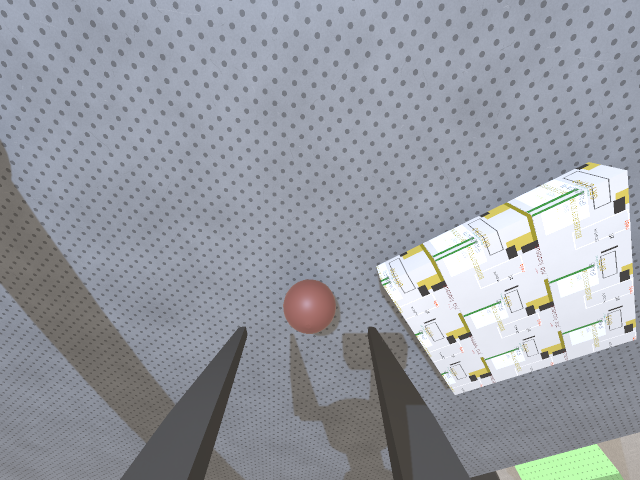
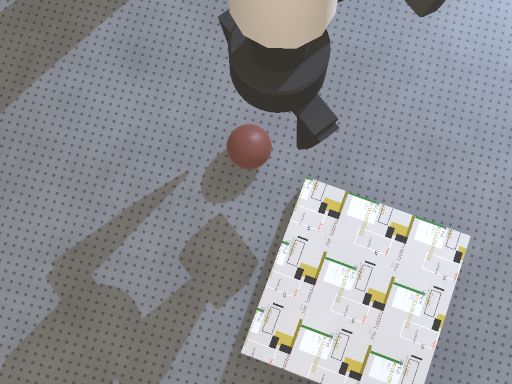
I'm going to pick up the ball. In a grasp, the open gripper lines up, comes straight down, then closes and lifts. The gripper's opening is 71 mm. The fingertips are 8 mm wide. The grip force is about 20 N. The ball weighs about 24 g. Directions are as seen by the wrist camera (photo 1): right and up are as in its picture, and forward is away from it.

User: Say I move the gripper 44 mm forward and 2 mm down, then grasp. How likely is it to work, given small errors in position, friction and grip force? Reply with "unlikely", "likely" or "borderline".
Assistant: borderline

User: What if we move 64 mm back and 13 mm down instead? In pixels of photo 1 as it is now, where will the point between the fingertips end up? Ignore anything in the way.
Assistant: [297, 441]

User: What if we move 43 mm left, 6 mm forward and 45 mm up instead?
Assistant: [237, 253]

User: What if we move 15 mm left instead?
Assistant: [280, 330]

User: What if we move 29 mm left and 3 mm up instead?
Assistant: [258, 324]

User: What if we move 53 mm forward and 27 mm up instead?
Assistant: [310, 272]

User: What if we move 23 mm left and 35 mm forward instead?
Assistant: [277, 312]

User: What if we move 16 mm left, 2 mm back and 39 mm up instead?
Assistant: [278, 263]
